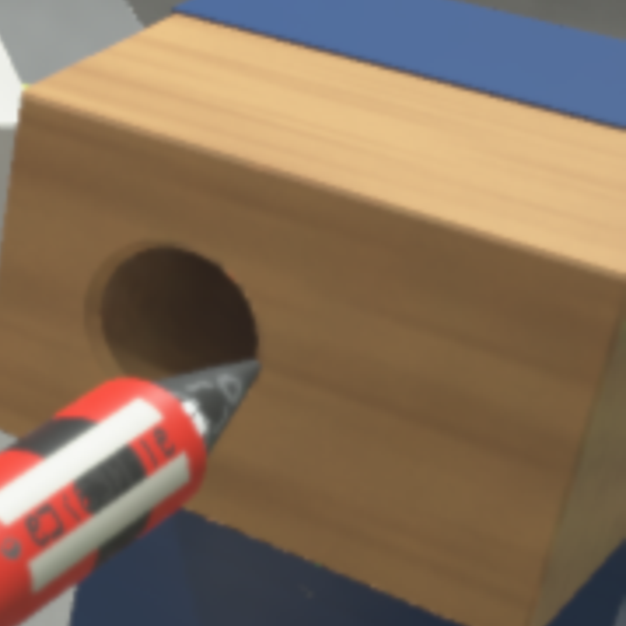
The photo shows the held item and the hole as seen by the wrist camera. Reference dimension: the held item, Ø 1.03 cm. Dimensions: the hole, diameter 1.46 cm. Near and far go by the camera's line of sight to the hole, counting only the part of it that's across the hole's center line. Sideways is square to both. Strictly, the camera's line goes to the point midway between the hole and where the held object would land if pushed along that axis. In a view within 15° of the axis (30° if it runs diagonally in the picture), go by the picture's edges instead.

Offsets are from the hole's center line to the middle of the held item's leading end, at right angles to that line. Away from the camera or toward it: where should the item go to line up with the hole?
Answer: Away from it
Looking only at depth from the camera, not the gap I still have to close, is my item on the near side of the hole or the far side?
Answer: It's on the near side.
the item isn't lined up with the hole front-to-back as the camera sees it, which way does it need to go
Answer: back, away from the camera
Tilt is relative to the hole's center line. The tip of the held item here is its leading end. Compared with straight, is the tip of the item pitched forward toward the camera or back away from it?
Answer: The tip is pitched forward toward the camera.
